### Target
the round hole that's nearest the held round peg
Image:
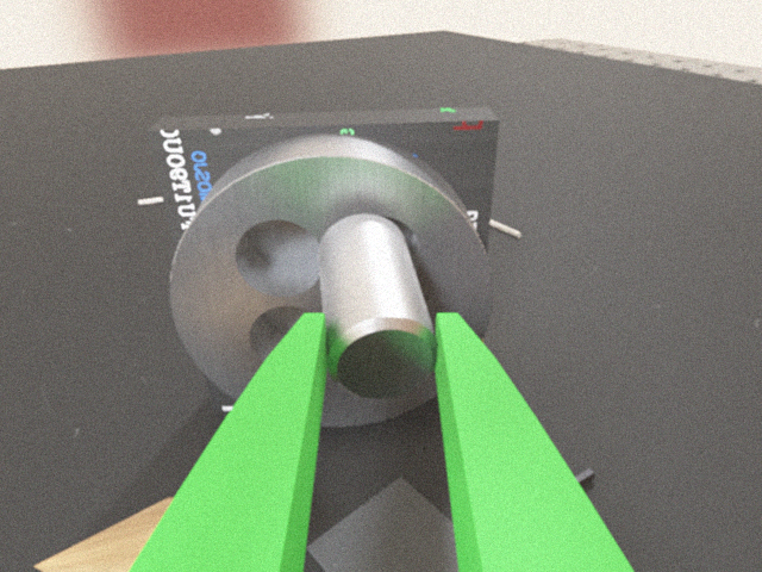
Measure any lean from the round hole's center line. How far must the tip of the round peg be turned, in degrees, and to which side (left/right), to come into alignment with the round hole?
4 degrees, right
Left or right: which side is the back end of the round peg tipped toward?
Right
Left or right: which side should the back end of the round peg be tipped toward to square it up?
Left
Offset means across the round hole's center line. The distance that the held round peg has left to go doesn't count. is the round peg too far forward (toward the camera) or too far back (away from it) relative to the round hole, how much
too far forward, 5.5 mm
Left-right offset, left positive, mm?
4.8 mm
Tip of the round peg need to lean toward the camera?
No
